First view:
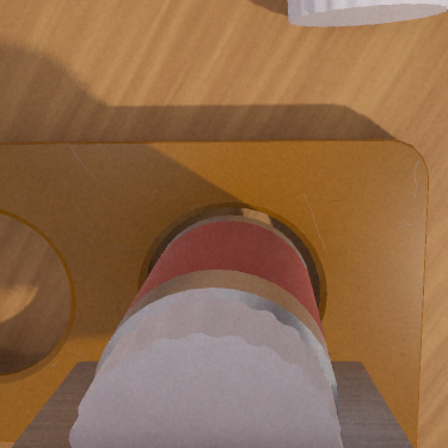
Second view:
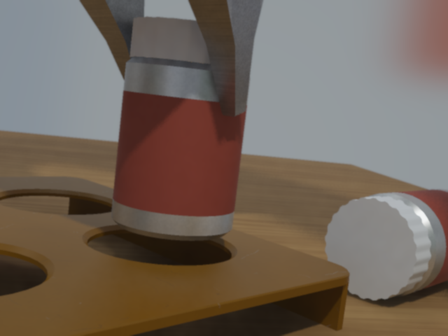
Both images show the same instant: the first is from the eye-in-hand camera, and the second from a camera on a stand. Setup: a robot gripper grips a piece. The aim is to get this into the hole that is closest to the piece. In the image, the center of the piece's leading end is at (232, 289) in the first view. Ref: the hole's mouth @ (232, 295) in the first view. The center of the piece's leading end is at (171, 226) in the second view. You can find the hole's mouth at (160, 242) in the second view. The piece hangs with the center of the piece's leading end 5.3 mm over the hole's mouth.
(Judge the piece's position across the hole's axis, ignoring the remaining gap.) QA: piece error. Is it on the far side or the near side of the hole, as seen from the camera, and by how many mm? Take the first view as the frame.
Near side, 3.7 mm
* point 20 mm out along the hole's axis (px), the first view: (227, 327)
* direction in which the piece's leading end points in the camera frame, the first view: [0.00, -0.18, 0.98]
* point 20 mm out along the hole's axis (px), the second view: (167, 183)
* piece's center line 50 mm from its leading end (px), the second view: (187, 77)
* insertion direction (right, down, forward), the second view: [-0.12, 0.99, 0.12]
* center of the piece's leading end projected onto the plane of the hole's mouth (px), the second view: (169, 241)
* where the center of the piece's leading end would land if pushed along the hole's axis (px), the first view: (233, 282)
